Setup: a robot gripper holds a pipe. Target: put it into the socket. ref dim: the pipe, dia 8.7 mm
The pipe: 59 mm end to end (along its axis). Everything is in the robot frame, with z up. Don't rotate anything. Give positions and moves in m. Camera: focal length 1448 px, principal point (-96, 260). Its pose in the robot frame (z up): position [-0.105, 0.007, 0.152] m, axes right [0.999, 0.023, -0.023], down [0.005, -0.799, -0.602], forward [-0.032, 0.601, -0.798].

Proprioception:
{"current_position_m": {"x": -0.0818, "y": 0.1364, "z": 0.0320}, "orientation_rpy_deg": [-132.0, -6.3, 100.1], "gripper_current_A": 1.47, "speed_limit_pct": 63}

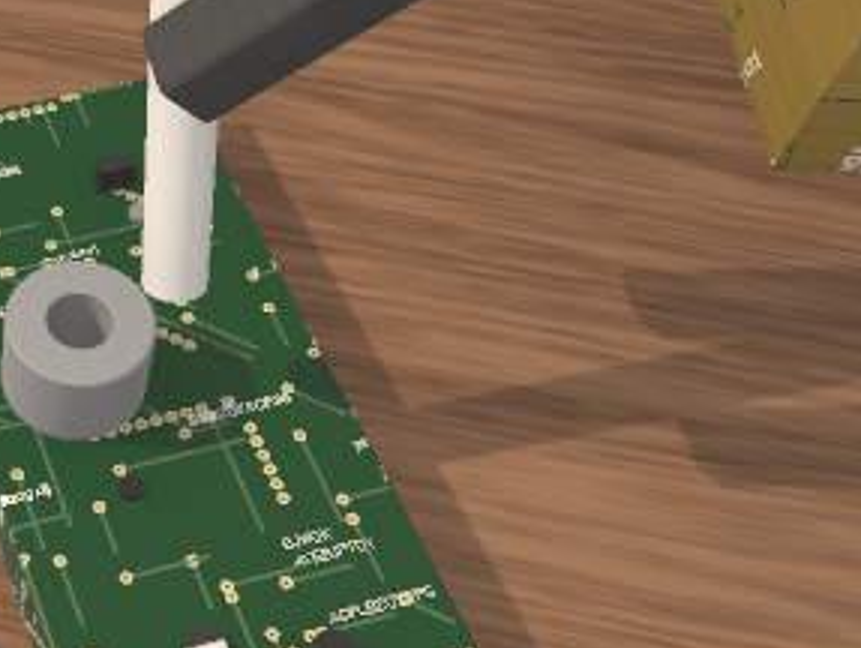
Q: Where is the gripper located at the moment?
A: {"x": -0.0818, "y": 0.1364, "z": 0.0320}

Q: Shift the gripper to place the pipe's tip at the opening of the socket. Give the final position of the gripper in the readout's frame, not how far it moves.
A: {"x": -0.0939, "y": 0.1349, "z": 0.0254}

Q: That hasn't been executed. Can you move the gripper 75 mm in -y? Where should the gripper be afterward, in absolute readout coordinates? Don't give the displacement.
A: {"x": -0.0818, "y": 0.0614, "z": 0.0320}
